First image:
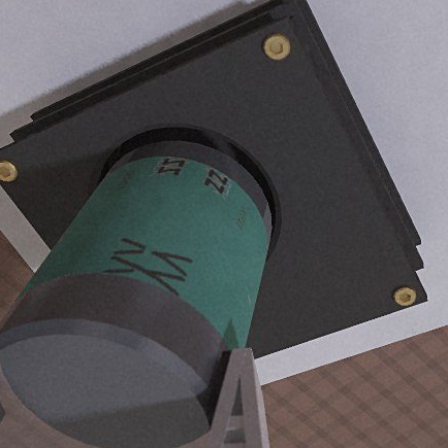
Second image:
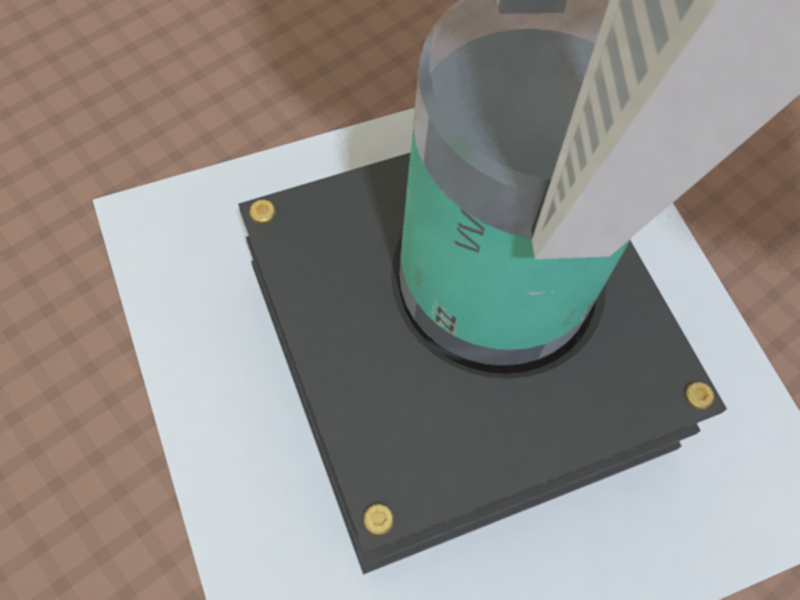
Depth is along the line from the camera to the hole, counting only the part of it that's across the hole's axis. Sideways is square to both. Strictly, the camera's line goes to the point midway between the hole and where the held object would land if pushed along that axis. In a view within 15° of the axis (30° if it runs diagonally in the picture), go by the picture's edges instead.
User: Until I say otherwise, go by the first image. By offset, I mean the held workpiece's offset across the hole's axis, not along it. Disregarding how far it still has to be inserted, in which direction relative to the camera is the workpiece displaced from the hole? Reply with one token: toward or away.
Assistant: away

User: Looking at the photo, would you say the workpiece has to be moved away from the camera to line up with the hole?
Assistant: No

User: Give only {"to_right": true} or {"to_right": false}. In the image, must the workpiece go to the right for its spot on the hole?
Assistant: {"to_right": false}

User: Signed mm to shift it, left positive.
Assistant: 0.9 mm
